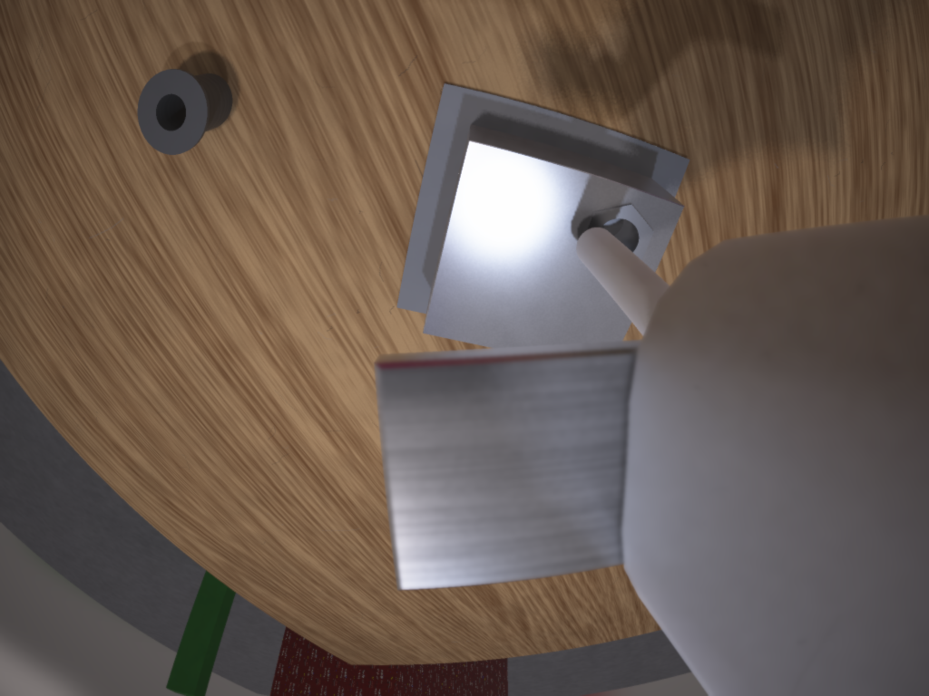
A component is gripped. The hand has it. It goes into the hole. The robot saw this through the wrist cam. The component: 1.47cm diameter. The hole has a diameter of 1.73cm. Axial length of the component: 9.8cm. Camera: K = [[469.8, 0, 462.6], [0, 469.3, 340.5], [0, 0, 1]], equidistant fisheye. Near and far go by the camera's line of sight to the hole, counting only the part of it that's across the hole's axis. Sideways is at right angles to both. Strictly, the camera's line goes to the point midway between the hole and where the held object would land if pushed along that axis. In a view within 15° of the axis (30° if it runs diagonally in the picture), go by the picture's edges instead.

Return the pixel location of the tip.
x=595, y=246
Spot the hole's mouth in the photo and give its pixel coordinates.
x=617, y=239
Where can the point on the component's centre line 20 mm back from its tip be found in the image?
x=616, y=267
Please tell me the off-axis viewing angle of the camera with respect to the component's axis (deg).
29°
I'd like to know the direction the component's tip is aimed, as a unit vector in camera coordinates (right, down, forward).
[-0.09, -0.51, 0.85]
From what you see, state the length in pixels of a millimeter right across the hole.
2.5
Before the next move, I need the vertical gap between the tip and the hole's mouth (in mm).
9.9 mm
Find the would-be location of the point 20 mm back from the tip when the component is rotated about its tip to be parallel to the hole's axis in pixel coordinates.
x=608, y=271
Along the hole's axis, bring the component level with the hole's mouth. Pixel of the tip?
x=589, y=236
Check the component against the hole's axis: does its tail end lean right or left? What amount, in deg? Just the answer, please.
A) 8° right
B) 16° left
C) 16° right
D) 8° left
A
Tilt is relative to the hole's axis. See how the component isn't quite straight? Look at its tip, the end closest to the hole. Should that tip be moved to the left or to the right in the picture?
Right
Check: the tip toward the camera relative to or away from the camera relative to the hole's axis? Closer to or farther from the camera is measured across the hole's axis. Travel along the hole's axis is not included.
toward
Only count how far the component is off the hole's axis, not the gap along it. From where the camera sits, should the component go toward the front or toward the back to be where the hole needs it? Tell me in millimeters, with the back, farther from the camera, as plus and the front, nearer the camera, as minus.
+7.3 mm
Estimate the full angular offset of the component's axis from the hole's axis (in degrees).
8°
